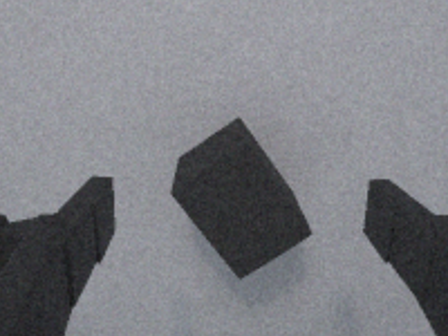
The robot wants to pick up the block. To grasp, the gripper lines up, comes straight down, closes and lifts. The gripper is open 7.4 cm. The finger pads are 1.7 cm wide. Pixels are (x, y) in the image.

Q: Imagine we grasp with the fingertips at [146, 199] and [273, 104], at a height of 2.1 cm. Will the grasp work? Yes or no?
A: Yes
